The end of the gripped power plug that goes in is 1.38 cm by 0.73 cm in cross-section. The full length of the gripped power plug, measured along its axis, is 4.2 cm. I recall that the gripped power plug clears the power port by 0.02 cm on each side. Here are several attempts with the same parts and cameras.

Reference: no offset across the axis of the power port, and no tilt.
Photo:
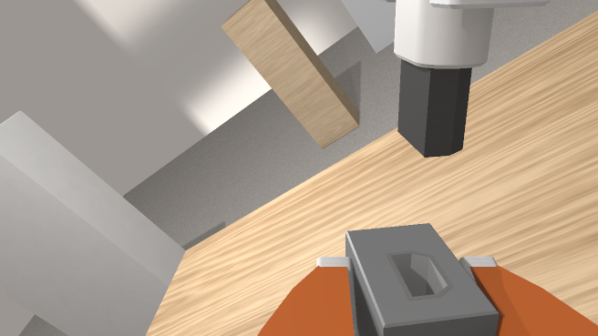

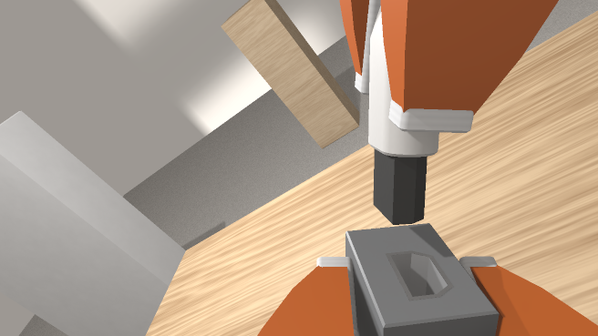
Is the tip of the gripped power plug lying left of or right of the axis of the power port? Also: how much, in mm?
5 mm left
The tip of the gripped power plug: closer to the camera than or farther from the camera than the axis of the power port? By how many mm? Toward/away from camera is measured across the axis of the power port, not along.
10 mm farther
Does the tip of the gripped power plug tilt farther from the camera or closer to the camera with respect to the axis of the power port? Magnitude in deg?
9° closer
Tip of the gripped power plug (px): [398, 213]

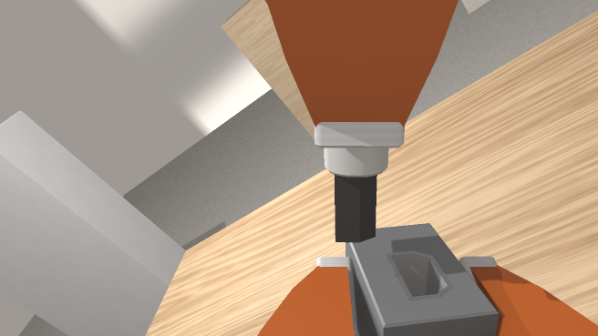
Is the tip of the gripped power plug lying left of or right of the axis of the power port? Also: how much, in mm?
13 mm left
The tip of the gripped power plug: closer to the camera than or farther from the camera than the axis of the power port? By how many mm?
1 mm farther
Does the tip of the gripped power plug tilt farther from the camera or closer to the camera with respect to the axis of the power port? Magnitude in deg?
0°
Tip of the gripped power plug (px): [355, 224]

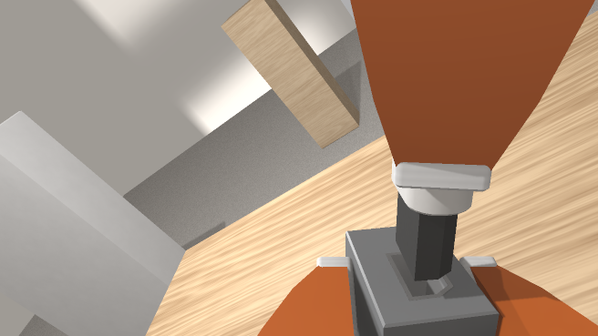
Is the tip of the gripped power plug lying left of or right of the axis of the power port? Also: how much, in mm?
0 mm
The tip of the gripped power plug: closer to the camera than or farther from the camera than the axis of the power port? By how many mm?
2 mm closer
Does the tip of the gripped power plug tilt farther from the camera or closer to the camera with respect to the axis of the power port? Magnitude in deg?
0°
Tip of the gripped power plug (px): [423, 259]

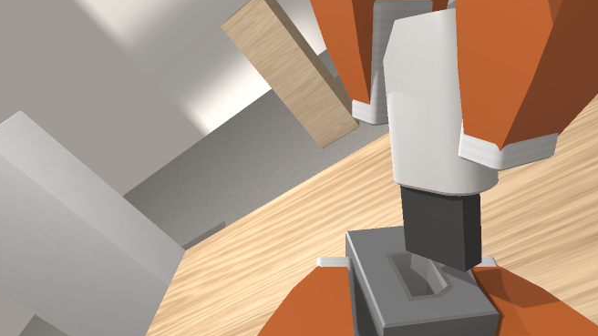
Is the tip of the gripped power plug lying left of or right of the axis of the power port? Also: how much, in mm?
5 mm right
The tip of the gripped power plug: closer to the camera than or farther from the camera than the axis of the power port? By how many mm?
2 mm closer
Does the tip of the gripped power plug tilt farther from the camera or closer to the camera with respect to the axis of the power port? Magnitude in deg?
6° closer
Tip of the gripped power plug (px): [447, 254]

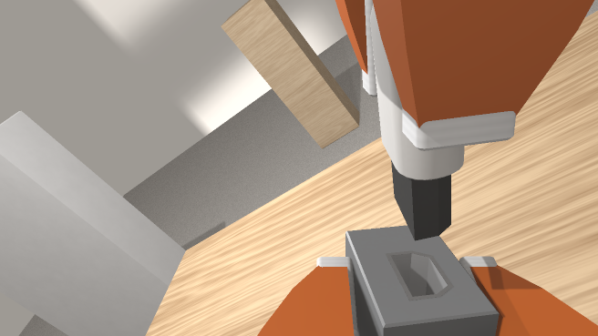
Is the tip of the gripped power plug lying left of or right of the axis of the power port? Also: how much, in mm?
0 mm
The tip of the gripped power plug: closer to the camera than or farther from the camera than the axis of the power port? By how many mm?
2 mm farther
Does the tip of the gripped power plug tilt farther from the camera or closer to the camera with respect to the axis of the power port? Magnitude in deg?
12° farther
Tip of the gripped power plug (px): [422, 214]

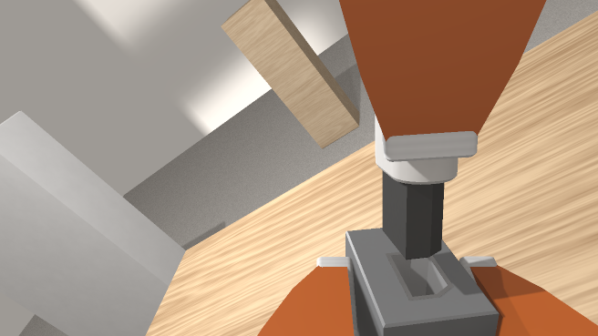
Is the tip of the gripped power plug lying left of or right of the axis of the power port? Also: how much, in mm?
2 mm left
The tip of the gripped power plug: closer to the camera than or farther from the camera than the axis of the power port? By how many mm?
2 mm closer
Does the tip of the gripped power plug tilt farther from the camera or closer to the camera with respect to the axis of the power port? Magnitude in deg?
7° closer
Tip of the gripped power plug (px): [411, 242]

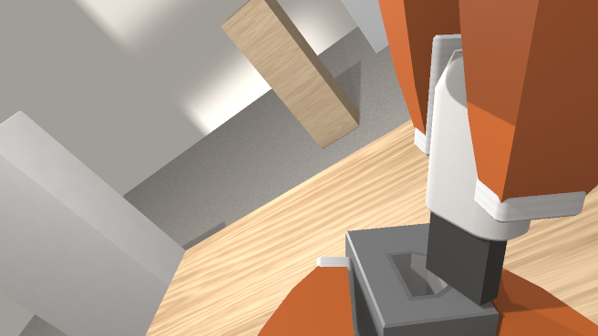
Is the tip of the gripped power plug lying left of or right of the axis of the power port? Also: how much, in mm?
9 mm right
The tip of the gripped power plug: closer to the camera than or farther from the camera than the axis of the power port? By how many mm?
1 mm closer
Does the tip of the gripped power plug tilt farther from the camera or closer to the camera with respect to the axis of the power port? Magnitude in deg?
0°
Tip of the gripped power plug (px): [464, 280]
